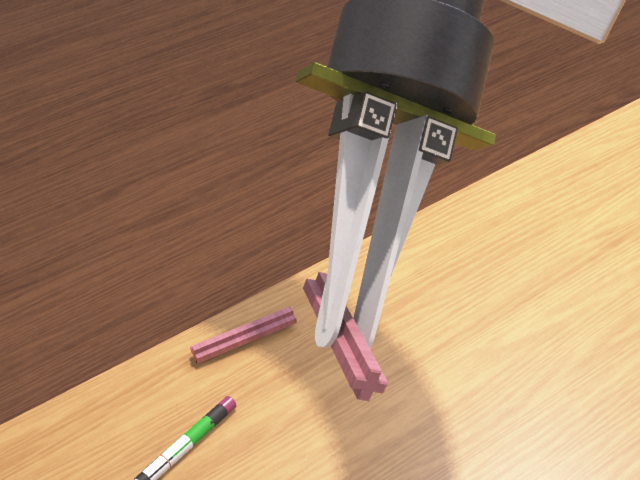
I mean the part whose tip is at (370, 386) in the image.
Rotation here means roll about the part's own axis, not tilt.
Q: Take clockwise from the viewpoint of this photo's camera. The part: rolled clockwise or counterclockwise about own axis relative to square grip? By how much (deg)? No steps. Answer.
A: 4.8° counterclockwise
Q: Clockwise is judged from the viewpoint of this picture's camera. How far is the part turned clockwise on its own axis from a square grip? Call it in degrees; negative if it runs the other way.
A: -4.8
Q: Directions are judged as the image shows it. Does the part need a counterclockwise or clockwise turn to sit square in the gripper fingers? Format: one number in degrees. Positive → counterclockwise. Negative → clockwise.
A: -4.8
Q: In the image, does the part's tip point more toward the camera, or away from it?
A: toward
